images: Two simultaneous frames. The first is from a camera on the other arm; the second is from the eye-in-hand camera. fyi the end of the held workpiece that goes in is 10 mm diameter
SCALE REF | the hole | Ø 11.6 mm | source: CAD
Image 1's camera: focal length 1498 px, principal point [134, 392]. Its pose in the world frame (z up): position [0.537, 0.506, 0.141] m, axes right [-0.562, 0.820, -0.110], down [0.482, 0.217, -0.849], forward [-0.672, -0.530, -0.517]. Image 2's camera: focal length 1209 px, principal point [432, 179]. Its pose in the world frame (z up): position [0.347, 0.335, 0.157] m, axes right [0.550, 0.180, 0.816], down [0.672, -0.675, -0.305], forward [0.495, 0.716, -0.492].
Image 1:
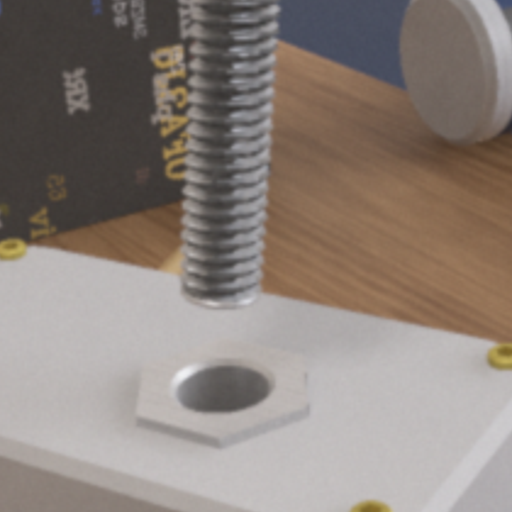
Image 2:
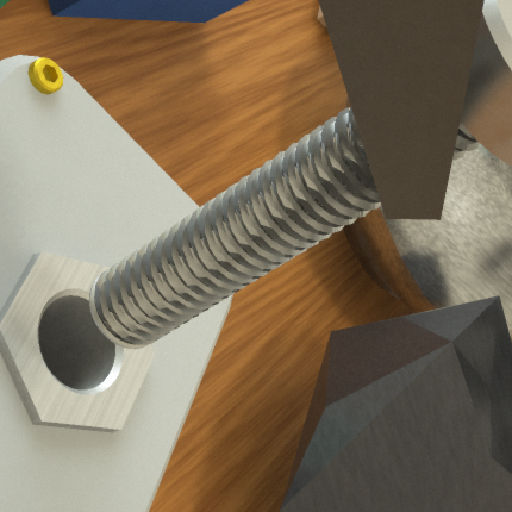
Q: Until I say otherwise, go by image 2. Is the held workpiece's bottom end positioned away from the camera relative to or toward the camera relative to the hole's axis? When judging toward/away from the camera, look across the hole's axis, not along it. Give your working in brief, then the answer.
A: Image 2: leading end at [123, 310], hole at [82, 340]
Image 1: leading end at [219, 294], hole at [222, 385]
Let g be the gap along the axis, d the offset away from image 2's camera, and s the offset downward in image 2
s ≈ -1.7 mm
In image 2 it looks 5.3 mm out along the axis: 0.68 g + 0.73 d + 0.01 s = 5.3
In image 1 it looks 10.8 mm out along the axis: 0.86 g - 0.49 d - 0.17 s = 10.8
Solving: g = 10.7 mm, d = -2.7 mm
Answer: Toward
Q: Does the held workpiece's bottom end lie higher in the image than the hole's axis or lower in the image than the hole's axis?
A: Higher
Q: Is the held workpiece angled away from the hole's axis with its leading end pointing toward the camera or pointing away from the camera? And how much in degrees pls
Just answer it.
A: 2 degrees away
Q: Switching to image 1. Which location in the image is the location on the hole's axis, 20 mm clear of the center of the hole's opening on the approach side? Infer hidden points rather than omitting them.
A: [208, 236]
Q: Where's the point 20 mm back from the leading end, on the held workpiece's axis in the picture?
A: [228, 132]
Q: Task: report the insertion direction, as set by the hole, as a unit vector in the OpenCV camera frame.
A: [0.11, 0.85, 0.52]
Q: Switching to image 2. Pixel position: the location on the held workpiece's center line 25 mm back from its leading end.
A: [270, 216]
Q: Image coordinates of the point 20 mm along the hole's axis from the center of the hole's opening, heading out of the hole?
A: [202, 298]
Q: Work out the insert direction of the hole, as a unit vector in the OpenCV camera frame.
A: [-0.82, 0.30, 0.49]
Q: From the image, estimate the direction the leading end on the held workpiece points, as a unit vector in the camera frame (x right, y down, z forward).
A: [-0.74, 0.44, 0.51]
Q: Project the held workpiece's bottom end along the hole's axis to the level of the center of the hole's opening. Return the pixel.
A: [60, 333]
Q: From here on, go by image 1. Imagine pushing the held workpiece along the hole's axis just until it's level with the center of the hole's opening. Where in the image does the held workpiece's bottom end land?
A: [226, 371]
